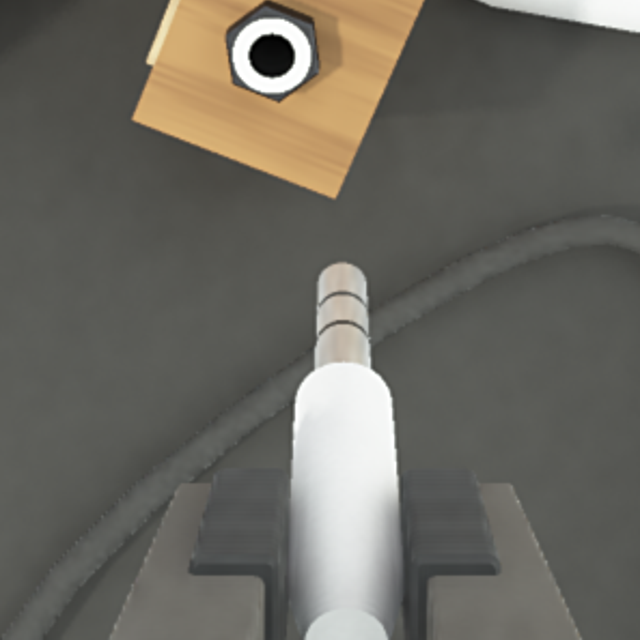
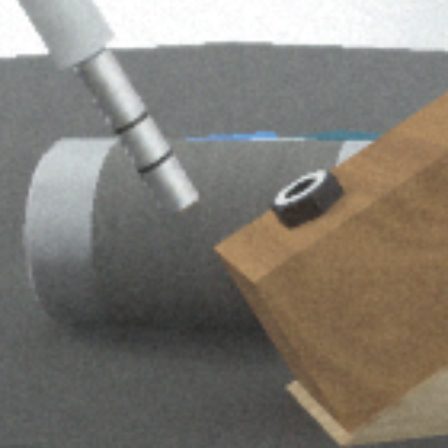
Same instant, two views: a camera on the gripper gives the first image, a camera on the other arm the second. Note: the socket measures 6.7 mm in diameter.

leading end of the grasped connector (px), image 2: (184, 209)
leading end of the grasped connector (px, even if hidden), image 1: (342, 282)
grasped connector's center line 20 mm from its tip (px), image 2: (120, 105)
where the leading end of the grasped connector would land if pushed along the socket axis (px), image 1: (342, 238)
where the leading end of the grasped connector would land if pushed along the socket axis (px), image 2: (226, 275)
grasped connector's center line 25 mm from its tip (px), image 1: (343, 381)
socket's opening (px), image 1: (271, 55)
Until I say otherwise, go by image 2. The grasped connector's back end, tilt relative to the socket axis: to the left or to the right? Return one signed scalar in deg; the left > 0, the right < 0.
-0.7
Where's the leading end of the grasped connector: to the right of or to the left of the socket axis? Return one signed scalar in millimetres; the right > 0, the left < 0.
-18.9
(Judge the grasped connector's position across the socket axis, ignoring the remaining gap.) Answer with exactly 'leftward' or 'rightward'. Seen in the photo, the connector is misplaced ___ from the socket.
leftward
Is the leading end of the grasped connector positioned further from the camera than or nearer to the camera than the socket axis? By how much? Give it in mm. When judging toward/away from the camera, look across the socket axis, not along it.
21.9 mm nearer
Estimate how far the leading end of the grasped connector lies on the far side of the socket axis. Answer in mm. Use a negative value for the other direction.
-21.9
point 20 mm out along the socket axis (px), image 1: (262, 102)
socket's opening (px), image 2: (300, 187)
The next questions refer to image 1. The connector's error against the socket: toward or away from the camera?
Away
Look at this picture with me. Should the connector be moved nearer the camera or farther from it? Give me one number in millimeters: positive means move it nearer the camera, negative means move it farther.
+26.3 mm
